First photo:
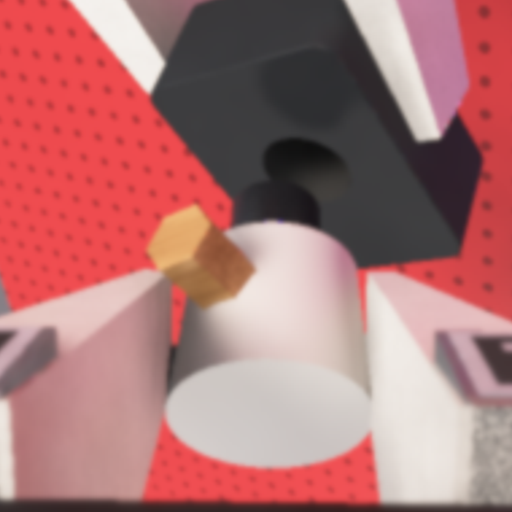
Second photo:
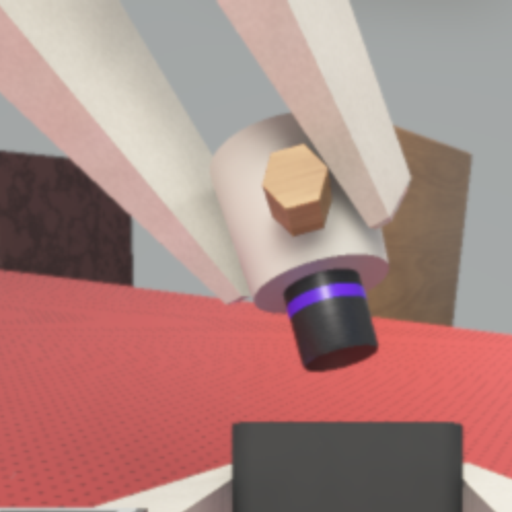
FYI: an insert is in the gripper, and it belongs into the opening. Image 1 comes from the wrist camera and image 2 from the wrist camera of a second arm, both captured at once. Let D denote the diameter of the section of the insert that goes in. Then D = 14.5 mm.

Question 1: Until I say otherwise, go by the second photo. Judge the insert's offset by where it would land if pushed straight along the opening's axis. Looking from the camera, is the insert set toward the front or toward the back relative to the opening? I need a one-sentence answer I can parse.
It is set toward the front.
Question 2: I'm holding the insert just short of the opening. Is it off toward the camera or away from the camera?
It's off toward the camera.
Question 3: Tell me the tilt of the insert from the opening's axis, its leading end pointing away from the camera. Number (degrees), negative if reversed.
-6
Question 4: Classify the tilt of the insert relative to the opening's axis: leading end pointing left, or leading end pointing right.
Right
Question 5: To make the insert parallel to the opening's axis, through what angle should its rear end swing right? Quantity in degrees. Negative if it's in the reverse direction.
15
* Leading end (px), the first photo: [275, 209]
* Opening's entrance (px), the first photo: [306, 170]
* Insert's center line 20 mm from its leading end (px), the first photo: [273, 309]
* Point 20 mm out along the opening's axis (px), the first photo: [272, 262]
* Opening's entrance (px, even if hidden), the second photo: [348, 432]
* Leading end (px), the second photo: [341, 358]
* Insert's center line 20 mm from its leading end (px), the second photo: [313, 254]
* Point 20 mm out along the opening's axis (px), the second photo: [348, 325]
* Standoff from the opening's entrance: 13 mm
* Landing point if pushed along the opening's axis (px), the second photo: [341, 431]
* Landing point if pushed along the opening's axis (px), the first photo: [298, 151]
